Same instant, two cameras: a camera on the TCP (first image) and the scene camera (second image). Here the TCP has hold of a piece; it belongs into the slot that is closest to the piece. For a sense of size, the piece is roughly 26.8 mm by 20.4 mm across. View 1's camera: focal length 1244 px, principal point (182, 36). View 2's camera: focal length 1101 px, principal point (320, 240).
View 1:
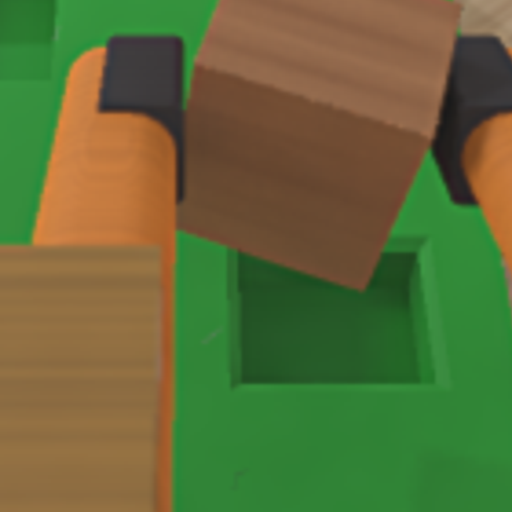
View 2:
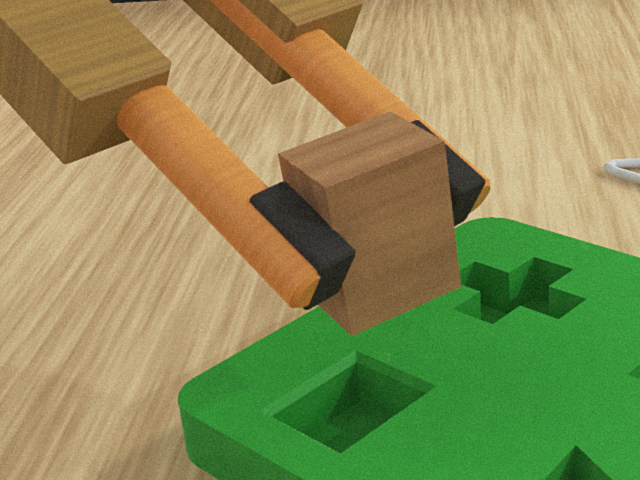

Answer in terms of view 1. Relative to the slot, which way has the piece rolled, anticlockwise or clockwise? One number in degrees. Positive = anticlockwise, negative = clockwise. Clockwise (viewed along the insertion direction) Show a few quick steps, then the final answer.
Across its leading end, its midline runs from (187, 165) to (379, 227)
Matched to the slot, that would run from (183, 190) to (380, 201)
So it's rolled about 17° clockwise
=> -17

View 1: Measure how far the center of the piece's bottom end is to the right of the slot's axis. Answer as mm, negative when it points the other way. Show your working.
Leading end at (282, 196), slot at (334, 310)
Gap along the axis ≈ 24.6 mm
Pushed straight in, it lands at (272, 284)
Its miss has a component of 64.8 px to the left
Scale that way ≈ 6.8 px/mm
Offset = 64.8 / 6.8 = 9.5 mm
=> -9.5

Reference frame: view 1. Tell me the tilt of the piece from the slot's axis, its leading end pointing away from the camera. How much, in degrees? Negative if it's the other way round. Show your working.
Leading end at (282, 196)
30 mm back along its center line: (325, 56)
If it were straight, that would be at (298, 56)
The difference has a component of 4.4 px further from the camera
At about 6.71 px/mm, that's 4.4 / 6.71 = 0.7 mm
Its rear end leans asin(0.7 / 30) = 1° that way, so its leading end points nearer to the camera
=> -1

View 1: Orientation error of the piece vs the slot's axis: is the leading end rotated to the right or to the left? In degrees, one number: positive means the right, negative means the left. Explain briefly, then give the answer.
Leading end at (282, 196)
30 mm back along its center line: (325, 56)
If it were straight, that would be at (298, 56)
The difference has a component of 26.7 px to the right
At about 8.69 px/mm, that's 26.7 / 8.69 = 3.1 mm
Its rear end leans asin(3.1 / 30) = 6° that way, so its leading end points to the left
=> -6

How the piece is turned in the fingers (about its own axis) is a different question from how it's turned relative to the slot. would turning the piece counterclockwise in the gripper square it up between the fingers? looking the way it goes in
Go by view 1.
yes

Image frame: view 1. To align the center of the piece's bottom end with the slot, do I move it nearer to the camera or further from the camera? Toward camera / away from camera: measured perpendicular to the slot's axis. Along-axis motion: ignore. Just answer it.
Nearer
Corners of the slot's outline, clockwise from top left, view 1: (237, 246), (419, 246), (438, 378), (241, 378)
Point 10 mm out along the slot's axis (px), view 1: (340, 276)
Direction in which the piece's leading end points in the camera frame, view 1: [-0.10, 0.64, 0.77]
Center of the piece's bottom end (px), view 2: (382, 290)
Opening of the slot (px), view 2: (348, 398)
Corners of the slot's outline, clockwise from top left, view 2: (270, 410), (356, 355), (426, 386), (339, 446)
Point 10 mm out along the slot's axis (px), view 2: (345, 360)
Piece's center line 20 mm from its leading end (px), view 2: (369, 210)
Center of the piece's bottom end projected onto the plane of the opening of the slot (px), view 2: (389, 386)

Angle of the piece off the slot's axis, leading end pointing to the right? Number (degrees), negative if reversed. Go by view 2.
4
